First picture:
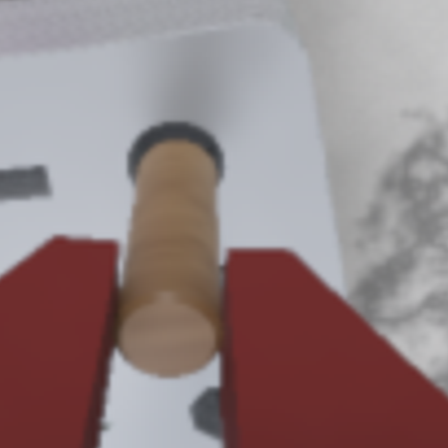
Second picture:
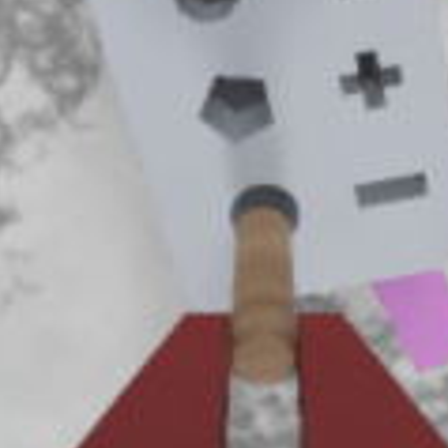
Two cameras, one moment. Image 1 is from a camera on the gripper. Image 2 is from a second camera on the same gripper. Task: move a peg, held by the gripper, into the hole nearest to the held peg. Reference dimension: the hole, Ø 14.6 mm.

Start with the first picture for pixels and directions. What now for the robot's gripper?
It's lined up and straight, so slide it straight in.
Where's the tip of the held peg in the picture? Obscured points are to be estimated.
[177, 173]
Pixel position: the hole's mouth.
[175, 165]
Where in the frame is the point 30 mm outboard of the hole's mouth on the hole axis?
[169, 256]
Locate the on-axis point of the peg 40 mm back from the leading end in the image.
[169, 313]
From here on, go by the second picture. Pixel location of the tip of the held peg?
[263, 231]
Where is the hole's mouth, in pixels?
[265, 216]
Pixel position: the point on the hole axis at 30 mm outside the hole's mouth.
[265, 288]
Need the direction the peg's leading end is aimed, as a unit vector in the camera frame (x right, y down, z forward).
[0.00, -0.58, 0.82]
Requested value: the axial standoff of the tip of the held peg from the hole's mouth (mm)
5.4 mm
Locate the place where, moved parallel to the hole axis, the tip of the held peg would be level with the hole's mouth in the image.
[263, 220]
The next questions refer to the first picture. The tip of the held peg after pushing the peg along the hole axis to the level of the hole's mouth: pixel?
[178, 160]
